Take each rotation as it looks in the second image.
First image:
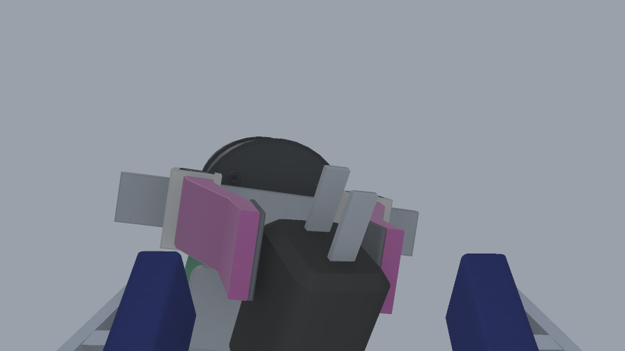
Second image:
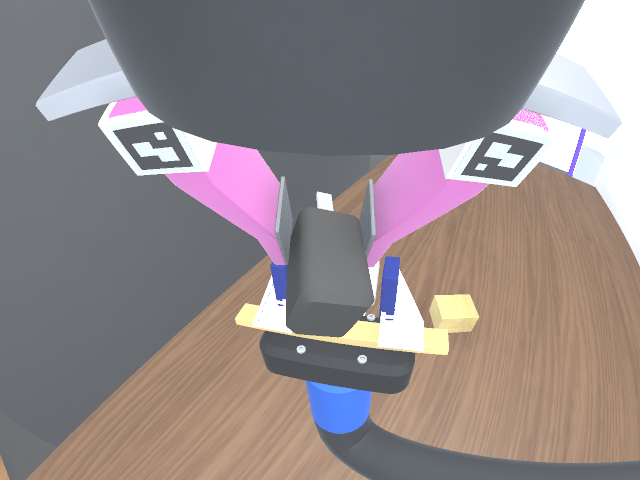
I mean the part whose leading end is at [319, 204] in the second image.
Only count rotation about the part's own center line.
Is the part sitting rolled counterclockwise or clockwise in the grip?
clockwise
